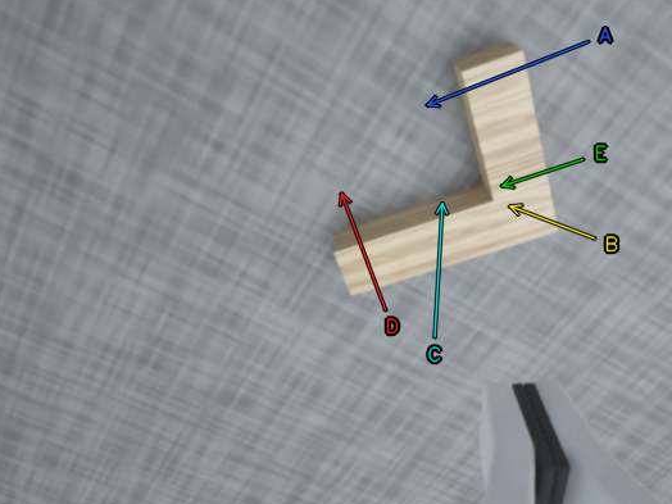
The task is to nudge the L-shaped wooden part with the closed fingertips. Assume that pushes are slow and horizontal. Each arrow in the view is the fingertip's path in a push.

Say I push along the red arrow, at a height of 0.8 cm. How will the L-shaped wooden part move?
It slides, and turns clockwise by about 40° (seen from above).
